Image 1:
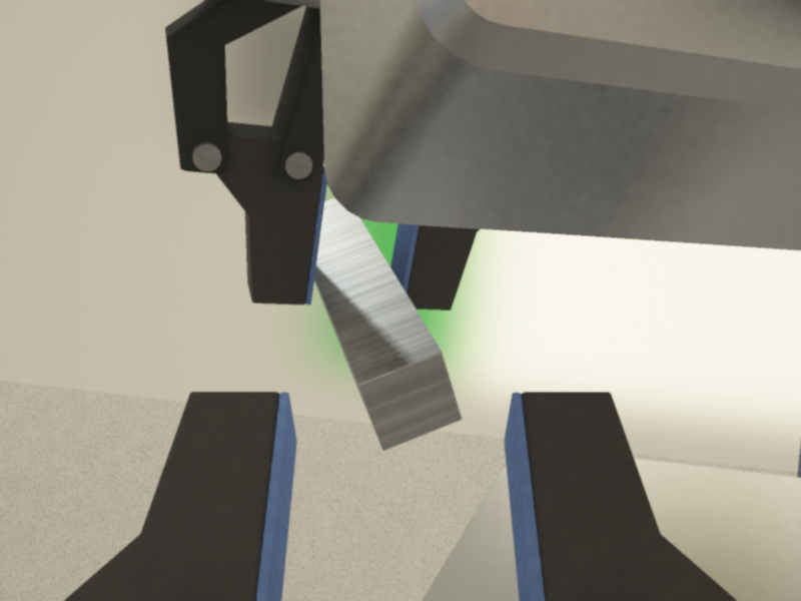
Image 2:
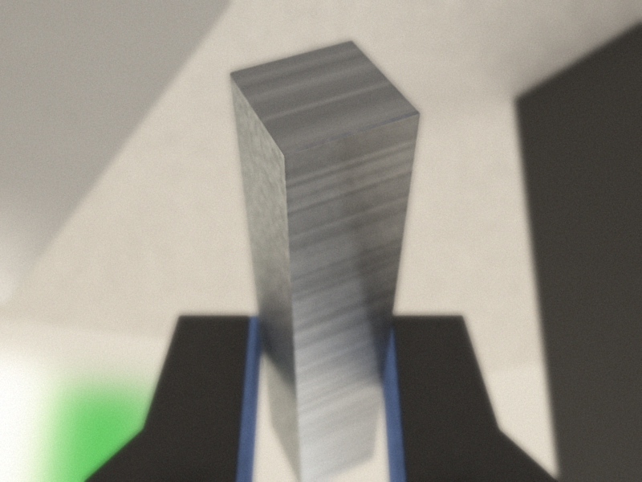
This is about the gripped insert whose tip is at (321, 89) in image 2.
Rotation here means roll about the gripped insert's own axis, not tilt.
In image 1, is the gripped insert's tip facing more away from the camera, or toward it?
Toward

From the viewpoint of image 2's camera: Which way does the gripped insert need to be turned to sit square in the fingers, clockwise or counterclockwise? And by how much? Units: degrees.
Clockwise, 25.6 degrees
